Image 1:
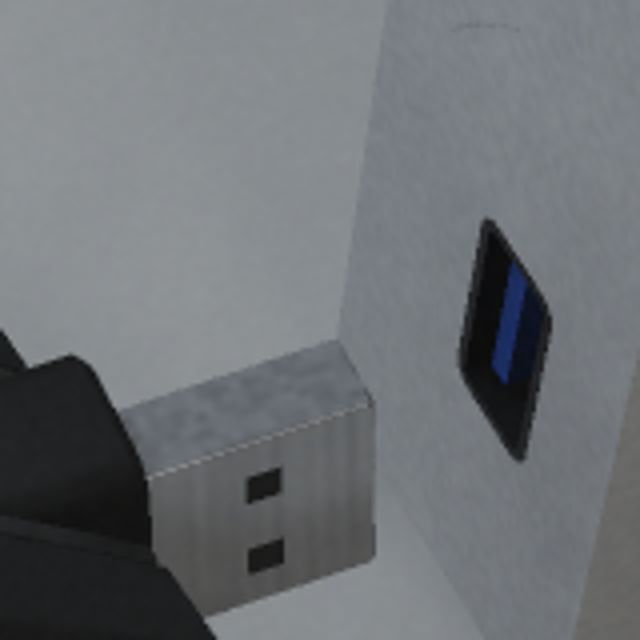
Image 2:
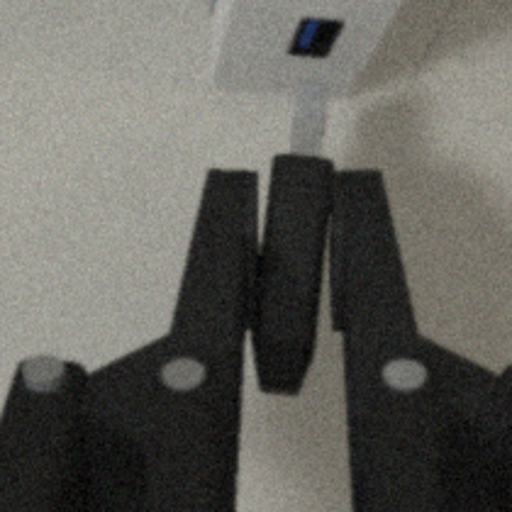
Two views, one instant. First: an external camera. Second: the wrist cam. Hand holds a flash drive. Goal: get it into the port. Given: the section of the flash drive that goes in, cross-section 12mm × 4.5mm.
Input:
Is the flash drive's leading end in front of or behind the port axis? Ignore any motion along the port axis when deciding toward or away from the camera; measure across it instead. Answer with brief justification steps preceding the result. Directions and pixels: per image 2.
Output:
Image 2: tip at [312, 96], port at [314, 38]
Image 1: tip at [357, 449], port at [504, 341]
Let g be the gap along the axis, d the offset away from image 2's camera, and s the offset to the right in image 2
s ≈ -0.3 mm
In image 2 it looks 8.6 mm out along the axis: 0.91 g + 0.41 d = 8.6
In image 1 it looks 2.0 mm across the axis (down is positive): 0.61 d + 0.79 s = 2.0
Solving: g = 7.8 mm, d = 3.7 mm
Answer: Behind

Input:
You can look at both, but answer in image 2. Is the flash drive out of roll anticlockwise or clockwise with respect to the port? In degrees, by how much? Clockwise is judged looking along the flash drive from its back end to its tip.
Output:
Anticlockwise, 9 degrees

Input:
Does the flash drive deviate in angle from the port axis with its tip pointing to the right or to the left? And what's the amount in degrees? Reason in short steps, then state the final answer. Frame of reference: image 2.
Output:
Tip at [312, 96]
30 mm back along its center line: [289, 294]
If it were straight, that would be at [311, 295]
The difference has a component of 21.5 px to the left
At about 7.12 px/mm, that's 21.5 / 7.12 = 3.0 mm
Its back end leans asin(3.0 / 30) = 6° that way, so its tip points to the right
Answer: Right, 6 degrees

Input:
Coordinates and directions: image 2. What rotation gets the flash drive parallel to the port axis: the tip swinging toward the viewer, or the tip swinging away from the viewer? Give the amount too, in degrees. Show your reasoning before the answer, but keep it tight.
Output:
If it were straight, the flash drive would be seen about 69° from end-on
It's seen about 69° from end-on
Its back end leans 69 - 69 = 0°
Answer: 0 degrees
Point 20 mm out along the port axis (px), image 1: [128, 499]
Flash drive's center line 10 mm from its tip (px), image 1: [162, 515]
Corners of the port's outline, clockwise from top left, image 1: [490, 225], [546, 310], [517, 454], [463, 371]
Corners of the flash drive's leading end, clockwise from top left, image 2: [297, 79], [328, 83], [326, 111], [297, 108]
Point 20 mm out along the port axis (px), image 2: [313, 167]
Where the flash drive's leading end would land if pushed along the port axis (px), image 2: [313, 48]
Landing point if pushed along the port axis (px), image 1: [500, 389]

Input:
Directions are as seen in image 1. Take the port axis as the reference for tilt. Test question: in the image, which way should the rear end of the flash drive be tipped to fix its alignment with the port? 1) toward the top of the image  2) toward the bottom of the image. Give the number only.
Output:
2

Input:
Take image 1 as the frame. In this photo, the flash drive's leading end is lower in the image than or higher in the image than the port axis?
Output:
Lower

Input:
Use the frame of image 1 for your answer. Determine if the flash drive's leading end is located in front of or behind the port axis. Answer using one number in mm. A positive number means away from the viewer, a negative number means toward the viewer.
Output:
3.1
